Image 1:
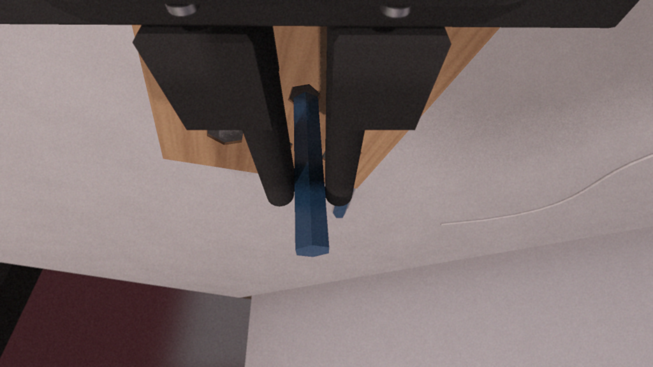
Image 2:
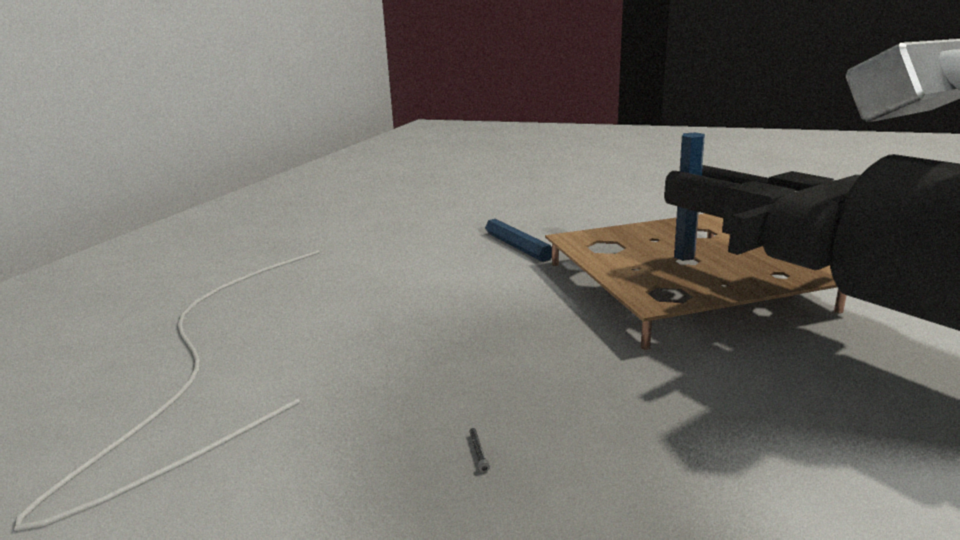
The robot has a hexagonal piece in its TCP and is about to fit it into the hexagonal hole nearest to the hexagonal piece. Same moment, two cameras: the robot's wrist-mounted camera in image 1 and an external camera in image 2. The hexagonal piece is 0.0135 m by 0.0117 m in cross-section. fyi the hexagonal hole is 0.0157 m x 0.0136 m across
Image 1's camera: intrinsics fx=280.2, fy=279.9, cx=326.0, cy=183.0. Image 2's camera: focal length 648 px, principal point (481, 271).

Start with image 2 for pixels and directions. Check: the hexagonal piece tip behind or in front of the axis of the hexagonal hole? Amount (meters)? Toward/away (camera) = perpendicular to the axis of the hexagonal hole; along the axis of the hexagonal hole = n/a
behind, 0.0006 m
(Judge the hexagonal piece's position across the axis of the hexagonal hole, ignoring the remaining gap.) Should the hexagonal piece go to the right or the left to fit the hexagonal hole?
It should go to the right.
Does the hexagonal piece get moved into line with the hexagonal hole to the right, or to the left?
right
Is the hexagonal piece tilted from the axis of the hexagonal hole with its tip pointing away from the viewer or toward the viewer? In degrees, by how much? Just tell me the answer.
away, 2°
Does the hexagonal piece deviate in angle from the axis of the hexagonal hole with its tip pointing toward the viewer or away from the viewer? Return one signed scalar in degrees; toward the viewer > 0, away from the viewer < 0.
-2
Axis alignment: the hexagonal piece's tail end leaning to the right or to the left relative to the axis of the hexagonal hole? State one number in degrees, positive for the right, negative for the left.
-1
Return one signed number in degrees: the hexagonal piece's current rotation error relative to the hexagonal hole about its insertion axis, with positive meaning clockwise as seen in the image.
-19
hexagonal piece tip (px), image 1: (306, 102)
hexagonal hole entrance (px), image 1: (304, 97)
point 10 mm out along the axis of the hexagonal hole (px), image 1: (304, 112)
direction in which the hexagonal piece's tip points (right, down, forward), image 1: [-0.07, -0.85, 0.52]
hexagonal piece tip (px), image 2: (684, 256)
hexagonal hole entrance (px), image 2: (687, 260)
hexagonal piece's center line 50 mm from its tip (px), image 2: (690, 177)
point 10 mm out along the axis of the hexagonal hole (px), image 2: (688, 244)
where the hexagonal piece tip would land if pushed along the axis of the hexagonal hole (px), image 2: (684, 259)
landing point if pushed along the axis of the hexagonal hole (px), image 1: (306, 100)
